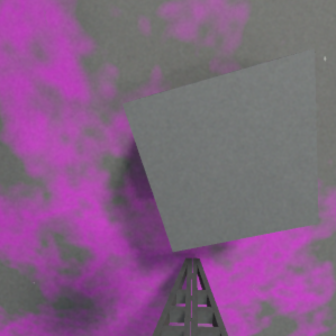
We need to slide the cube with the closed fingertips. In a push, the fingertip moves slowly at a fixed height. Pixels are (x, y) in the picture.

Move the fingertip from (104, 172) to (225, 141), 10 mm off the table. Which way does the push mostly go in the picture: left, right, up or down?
right

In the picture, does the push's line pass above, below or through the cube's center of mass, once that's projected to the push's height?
Through it

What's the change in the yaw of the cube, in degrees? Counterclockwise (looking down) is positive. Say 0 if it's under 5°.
0
